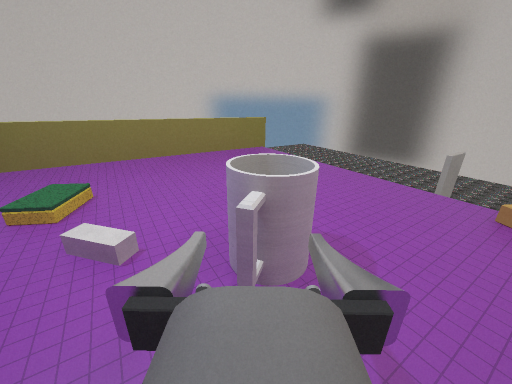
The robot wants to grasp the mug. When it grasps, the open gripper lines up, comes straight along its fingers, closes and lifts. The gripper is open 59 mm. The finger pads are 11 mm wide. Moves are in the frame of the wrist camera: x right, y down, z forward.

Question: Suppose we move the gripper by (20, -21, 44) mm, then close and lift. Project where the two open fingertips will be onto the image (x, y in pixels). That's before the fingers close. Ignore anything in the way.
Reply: (245, 200) and (321, 201)

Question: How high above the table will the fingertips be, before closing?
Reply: 78 mm

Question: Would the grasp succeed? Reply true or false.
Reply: false
